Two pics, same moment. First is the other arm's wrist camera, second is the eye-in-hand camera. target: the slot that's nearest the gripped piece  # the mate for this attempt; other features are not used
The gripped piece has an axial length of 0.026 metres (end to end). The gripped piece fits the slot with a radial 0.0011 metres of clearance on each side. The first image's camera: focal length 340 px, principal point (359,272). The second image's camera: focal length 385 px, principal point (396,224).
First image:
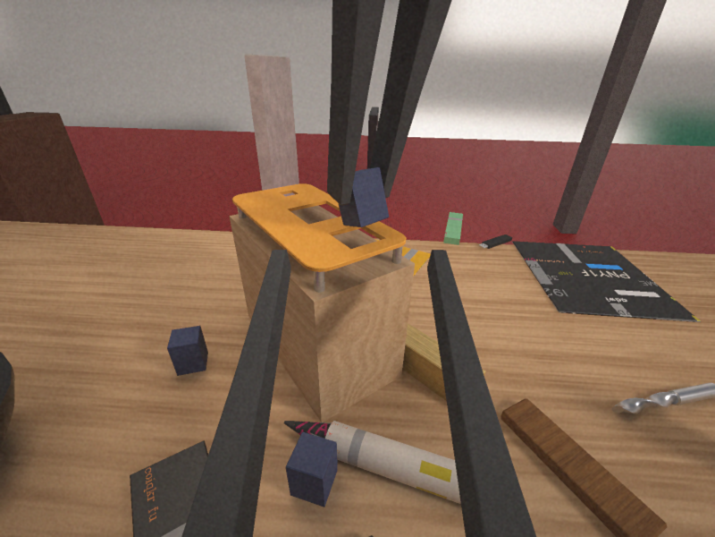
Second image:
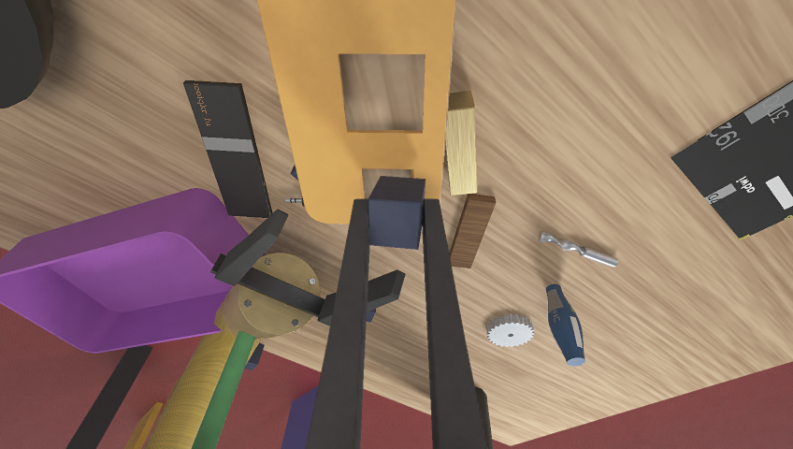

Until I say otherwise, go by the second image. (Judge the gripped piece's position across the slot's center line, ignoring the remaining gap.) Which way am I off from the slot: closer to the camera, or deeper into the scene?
Closer to the camera.
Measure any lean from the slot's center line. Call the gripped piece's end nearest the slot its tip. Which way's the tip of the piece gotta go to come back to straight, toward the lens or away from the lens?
Toward
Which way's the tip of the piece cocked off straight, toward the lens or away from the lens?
Away
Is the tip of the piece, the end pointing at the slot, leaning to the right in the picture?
Yes
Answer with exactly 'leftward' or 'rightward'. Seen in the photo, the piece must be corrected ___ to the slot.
leftward
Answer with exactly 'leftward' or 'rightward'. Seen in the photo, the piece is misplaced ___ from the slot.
rightward
